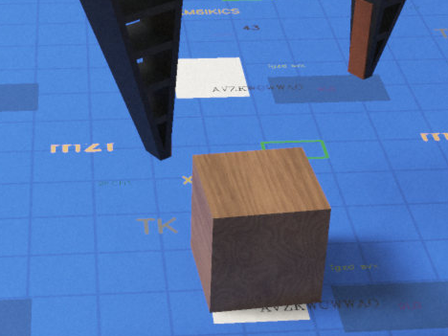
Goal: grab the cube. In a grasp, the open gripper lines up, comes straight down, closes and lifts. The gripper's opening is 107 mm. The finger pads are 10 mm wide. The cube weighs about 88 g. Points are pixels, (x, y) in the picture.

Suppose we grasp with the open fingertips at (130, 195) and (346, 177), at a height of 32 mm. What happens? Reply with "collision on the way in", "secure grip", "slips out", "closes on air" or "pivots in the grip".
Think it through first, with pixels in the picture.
Way in: clear.
The fingers overlap it by 21 mm from their tips.
Width at the pads: 52 mm
Once gripped, the pads press on it head-on.
Weight: about 88 g
Center of mass: (256, 228), 26 mm horizontally from the middle of where it's gripped
The pads can hold that.
Answer: secure grip
